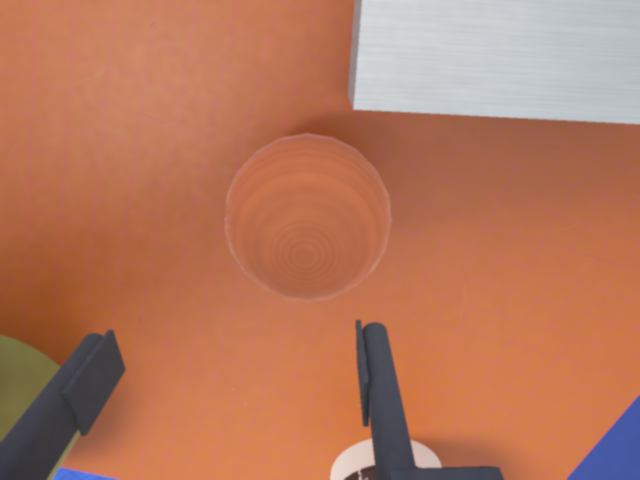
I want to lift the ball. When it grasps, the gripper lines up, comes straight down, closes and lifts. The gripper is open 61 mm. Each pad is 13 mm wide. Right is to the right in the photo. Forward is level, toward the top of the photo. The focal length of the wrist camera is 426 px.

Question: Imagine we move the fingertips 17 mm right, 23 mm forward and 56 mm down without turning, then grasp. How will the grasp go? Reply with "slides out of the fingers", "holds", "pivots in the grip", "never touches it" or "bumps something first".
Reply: holds
